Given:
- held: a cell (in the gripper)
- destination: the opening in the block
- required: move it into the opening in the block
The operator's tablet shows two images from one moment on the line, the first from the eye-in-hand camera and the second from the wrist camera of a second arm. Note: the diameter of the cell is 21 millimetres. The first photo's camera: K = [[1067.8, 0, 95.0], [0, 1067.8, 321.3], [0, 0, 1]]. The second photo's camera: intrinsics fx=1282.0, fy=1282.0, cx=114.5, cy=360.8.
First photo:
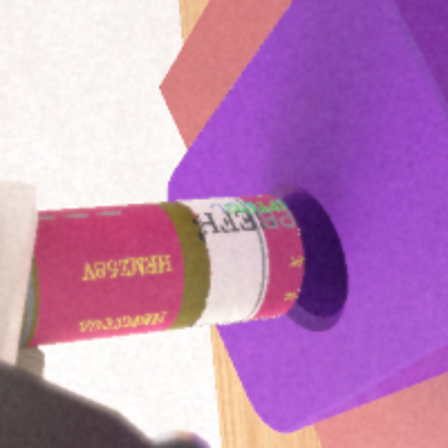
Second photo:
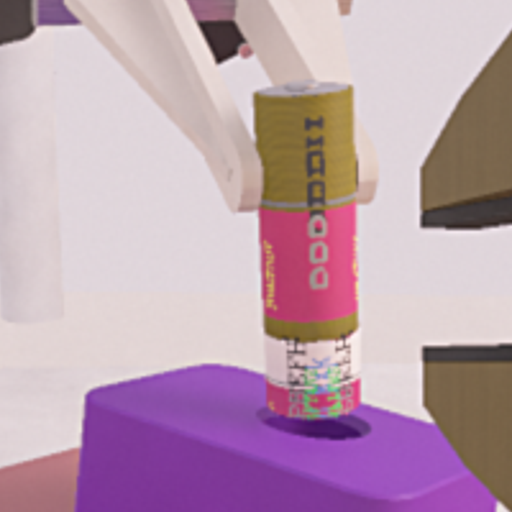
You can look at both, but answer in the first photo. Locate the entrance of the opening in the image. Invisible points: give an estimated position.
(299, 258)
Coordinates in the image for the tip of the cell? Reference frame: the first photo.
(269, 256)
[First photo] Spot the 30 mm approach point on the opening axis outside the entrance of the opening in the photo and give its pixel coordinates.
(146, 306)
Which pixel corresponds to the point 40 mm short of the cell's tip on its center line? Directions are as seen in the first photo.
(52, 277)
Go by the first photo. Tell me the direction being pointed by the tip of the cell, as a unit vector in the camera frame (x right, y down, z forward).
[0.91, -0.11, 0.39]
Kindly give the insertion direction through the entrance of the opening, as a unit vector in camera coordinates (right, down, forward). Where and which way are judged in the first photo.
[0.89, -0.28, 0.36]
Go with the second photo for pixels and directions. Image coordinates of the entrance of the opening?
(313, 421)
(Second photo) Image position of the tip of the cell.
(313, 402)
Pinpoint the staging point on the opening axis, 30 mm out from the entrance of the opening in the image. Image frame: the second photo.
(330, 292)
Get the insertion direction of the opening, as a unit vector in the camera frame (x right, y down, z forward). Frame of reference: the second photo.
[-0.09, 0.96, 0.25]
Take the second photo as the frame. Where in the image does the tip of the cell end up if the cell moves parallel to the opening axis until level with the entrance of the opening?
(310, 423)
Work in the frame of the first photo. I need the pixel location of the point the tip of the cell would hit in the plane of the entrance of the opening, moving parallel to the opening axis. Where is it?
(293, 249)
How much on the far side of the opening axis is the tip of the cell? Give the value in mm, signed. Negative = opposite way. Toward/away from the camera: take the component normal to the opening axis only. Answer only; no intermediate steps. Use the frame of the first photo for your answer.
1
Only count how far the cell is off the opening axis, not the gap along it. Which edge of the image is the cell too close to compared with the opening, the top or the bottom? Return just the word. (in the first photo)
top
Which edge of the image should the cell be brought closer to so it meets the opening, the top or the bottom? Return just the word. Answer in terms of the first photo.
bottom
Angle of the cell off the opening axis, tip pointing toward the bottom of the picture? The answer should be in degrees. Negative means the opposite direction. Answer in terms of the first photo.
10
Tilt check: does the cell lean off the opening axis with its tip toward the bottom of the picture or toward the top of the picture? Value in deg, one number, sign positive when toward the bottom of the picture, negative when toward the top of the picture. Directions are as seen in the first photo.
10
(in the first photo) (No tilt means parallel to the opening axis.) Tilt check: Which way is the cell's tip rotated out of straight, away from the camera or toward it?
The tip is rotated 3° away from the camera.
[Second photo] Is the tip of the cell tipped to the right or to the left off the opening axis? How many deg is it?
Right, 9°
